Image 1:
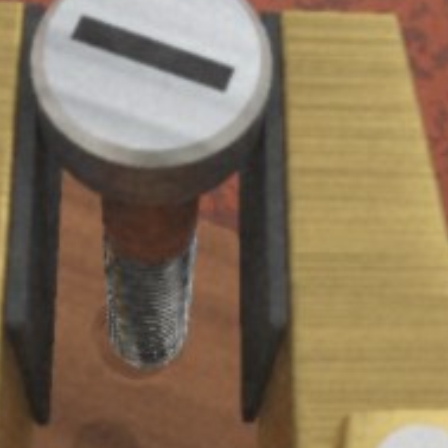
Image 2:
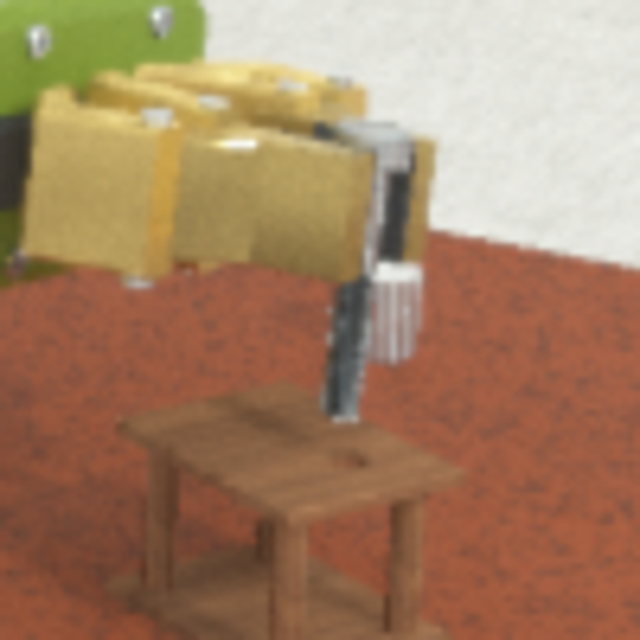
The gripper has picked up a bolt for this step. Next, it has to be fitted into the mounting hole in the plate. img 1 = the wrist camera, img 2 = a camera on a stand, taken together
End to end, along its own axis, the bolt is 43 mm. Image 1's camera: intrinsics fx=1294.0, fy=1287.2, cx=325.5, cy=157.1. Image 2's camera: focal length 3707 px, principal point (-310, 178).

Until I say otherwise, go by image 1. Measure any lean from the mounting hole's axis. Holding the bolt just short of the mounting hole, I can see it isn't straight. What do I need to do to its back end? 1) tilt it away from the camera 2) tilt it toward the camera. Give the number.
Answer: 1
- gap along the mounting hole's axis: 6.4 mm
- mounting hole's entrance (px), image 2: (344, 457)
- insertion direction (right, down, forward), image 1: [-0.25, 0.43, 0.87]

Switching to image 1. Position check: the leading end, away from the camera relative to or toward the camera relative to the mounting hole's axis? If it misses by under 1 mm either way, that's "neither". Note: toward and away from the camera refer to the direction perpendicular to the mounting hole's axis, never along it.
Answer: toward
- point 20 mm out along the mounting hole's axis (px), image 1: (173, 250)
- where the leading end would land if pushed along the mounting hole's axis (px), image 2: (335, 454)
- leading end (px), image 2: (338, 414)
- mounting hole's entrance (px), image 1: (137, 339)
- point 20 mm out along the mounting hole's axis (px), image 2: (353, 330)
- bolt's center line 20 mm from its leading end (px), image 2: (354, 282)
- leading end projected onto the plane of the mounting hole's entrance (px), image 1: (137, 356)

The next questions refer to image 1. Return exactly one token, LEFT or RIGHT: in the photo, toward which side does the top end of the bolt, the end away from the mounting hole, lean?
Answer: LEFT

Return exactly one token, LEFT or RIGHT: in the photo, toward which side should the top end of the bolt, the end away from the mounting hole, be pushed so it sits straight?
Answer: RIGHT
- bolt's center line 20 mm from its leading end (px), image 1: (149, 236)
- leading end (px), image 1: (148, 332)

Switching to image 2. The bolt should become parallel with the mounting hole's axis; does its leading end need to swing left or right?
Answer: right

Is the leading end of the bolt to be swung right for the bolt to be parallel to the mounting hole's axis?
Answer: yes

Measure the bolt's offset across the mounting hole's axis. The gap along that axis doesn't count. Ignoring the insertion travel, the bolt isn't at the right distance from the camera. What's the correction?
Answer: Bring it closer to the camera.

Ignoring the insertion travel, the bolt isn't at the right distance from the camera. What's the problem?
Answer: It's too far from the camera.
